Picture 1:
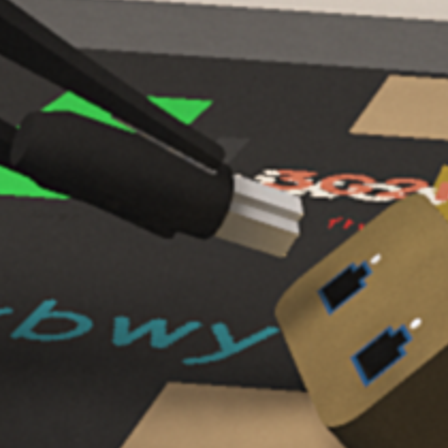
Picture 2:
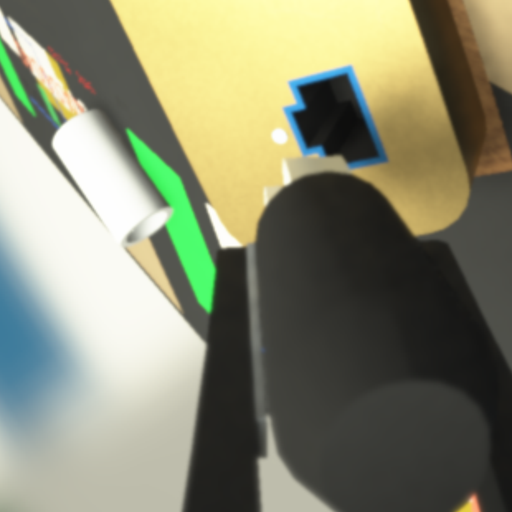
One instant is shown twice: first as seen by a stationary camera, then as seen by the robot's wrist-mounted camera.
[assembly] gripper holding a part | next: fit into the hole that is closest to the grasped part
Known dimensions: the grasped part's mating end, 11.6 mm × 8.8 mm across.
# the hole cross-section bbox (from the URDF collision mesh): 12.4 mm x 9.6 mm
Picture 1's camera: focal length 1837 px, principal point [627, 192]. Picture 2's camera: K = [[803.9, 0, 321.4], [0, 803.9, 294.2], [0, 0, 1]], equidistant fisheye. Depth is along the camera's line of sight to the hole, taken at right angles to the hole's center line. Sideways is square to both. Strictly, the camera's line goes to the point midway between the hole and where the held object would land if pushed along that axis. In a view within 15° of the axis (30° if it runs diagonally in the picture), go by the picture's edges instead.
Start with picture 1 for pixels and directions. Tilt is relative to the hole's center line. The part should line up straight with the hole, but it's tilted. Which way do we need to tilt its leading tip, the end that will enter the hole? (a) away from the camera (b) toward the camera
b
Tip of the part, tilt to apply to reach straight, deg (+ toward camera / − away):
7°
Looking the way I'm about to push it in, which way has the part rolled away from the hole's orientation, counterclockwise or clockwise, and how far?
Clockwise, 20°.
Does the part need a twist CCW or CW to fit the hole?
It needs a 20° twist CCW.
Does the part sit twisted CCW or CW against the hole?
It sits twisted 20° CW.
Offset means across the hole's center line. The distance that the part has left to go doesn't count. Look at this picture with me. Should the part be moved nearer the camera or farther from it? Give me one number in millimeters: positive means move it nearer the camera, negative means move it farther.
+3.3 mm
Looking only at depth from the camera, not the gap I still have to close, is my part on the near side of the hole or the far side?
It's on the far side.
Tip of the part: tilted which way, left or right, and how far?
29° to the right
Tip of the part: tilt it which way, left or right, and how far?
29° to the left
